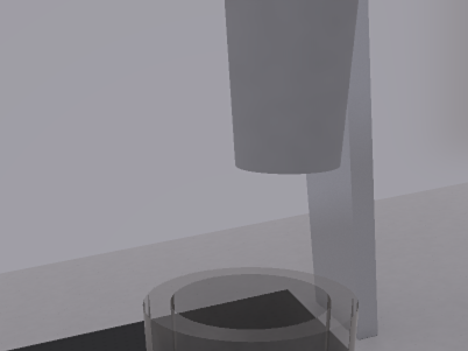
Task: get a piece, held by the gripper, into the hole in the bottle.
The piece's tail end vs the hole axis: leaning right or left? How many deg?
0°
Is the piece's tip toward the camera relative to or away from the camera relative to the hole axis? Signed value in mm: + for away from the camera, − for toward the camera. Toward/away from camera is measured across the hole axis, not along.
28
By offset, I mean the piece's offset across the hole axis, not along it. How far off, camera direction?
28 mm too far from the camera.
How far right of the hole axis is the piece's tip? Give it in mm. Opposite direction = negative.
5
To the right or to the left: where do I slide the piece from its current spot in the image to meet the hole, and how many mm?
To the left, 5 mm
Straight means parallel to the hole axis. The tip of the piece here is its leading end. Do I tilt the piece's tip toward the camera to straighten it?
Yes.
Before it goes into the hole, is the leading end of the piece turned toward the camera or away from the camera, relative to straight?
away
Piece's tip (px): (287, 164)
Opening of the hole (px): (250, 298)
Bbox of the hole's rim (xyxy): [170, 274, 331, 329]
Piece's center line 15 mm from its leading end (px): (289, 55)
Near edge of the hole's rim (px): (247, 329)
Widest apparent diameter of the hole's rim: 161 px
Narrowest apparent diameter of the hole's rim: 55 px
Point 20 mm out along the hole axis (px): (250, 117)
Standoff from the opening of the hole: 12 mm
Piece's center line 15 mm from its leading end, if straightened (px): (290, 55)
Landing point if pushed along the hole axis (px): (285, 239)
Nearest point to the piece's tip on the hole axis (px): (250, 199)
